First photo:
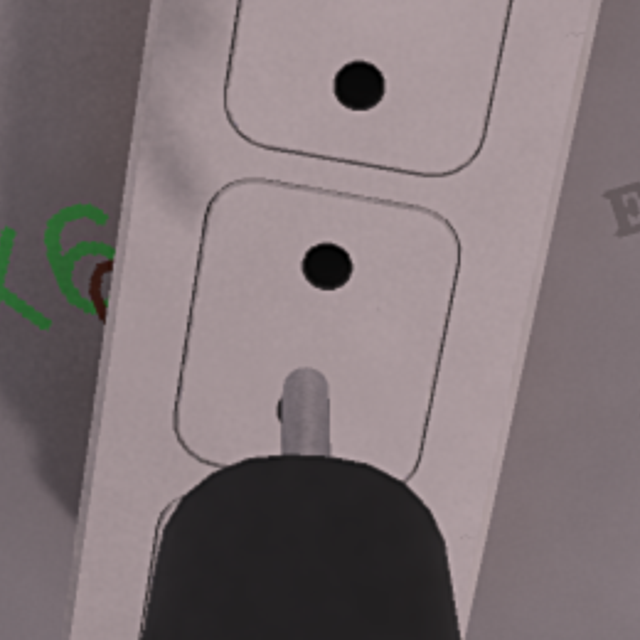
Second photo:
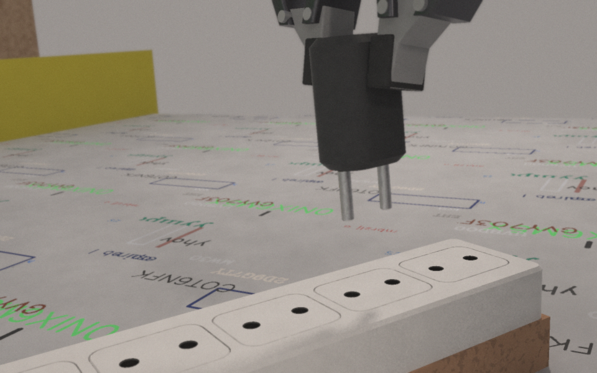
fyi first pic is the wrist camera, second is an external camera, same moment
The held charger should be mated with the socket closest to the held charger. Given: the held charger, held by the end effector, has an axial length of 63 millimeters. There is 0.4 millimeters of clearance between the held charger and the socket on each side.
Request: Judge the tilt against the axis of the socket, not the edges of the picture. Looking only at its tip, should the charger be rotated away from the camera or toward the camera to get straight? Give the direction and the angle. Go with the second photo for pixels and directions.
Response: Away from the camera, 1.9°
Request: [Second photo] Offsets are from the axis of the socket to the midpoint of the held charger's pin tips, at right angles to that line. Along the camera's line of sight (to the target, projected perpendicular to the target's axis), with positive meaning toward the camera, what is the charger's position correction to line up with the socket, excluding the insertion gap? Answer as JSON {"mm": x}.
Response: {"mm": -1}
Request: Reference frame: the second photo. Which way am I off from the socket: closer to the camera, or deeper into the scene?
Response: Closer to the camera.
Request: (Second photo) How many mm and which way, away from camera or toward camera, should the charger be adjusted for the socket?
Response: 1 mm away from the camera.
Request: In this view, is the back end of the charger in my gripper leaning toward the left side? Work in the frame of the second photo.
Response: Yes
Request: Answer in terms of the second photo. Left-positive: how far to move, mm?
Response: -1 mm
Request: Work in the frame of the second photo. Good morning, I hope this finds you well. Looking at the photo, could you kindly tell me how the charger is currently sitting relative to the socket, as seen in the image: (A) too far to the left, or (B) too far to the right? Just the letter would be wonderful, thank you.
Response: A
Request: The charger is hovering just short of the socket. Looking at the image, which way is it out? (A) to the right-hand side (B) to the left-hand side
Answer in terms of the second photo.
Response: B
